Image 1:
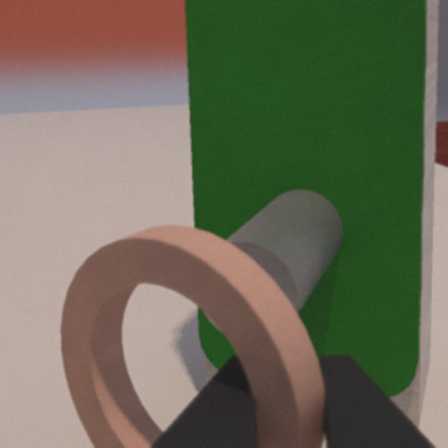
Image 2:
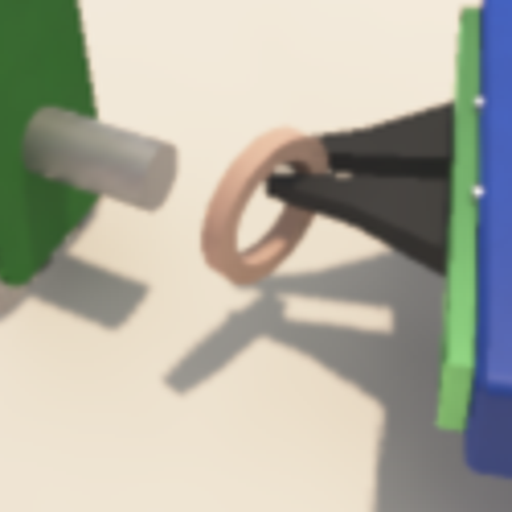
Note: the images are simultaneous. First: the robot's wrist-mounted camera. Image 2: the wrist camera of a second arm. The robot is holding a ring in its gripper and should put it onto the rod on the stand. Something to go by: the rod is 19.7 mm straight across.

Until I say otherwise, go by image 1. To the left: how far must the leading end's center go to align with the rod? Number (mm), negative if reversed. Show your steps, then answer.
Leading end at (196, 367), rod at (246, 293)
Gap along the axis ≈ 27.5 mm
Pushed straight on, it lands at (258, 293)
Its miss has a component of 12.2 px to the right
Scale that way ≈ 5.2 px/mm
Offset = 12.2 / 5.2 = 2.3 mm
So: 2.3
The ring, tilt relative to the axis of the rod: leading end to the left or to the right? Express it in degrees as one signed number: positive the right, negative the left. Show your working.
Leading end at (196, 367)
10 mm back along its center line: (148, 401)
If it were straight, that would be at (165, 404)
The difference has a component of 18.4 px to the left
At about 7.03 px/mm, that's 18.4 / 7.03 = 2.6 mm
Its rear end leans asin(2.6 / 10) = 15° that way, so its leading end points to the right
So: 15
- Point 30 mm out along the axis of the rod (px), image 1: (174, 374)
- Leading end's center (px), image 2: (256, 201)
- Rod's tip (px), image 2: (160, 177)
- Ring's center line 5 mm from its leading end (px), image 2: (271, 209)
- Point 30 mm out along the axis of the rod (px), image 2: (261, 210)
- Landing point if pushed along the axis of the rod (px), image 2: (165, 171)
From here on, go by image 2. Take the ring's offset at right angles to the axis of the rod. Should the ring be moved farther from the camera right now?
No
